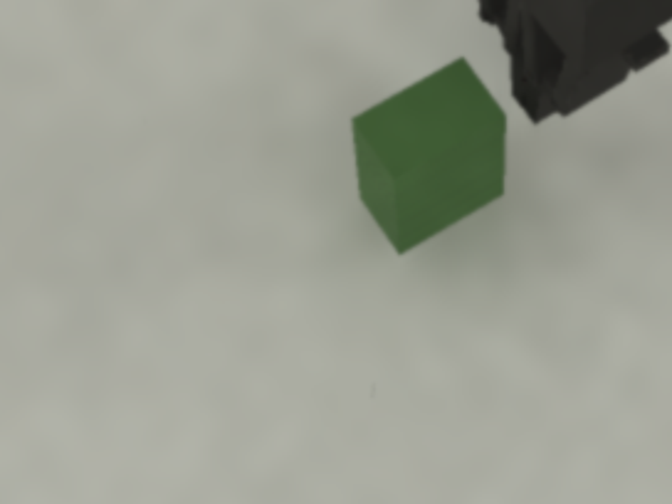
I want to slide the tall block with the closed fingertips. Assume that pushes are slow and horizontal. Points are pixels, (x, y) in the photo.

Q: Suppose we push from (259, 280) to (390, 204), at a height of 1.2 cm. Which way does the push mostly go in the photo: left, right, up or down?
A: right

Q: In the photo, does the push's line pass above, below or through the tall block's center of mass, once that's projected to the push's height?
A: Through it

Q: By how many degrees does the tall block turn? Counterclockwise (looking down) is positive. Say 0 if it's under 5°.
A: 0
